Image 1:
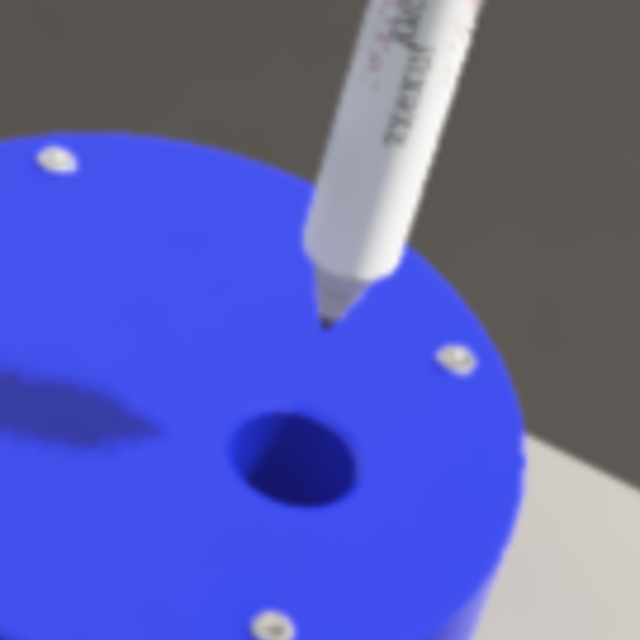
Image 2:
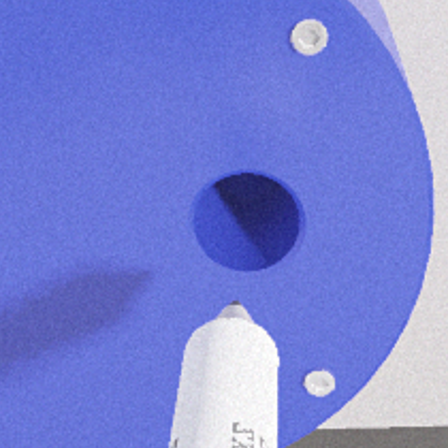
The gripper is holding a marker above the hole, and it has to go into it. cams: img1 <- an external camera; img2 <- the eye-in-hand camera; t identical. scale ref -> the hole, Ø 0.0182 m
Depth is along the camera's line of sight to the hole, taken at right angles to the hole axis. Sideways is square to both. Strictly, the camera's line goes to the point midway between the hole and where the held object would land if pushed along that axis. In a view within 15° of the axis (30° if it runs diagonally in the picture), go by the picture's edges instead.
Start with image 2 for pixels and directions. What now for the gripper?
It's lined up and straight, so guide it straight in.
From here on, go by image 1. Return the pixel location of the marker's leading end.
(324, 329)
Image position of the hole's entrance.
(294, 454)
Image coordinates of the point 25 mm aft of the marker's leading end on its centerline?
(364, 200)
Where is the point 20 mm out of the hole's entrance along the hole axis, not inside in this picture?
(322, 360)
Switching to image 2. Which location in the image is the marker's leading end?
(235, 303)
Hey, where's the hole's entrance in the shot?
(246, 225)
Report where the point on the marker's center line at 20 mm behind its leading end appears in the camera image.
(229, 372)
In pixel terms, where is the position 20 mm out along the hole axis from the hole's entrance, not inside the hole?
(241, 278)
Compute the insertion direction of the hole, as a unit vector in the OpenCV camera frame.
[0.10, -0.50, 0.86]
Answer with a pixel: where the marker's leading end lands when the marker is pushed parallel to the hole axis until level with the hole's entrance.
(242, 230)
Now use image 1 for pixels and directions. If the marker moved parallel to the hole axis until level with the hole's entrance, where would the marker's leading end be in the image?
(286, 455)
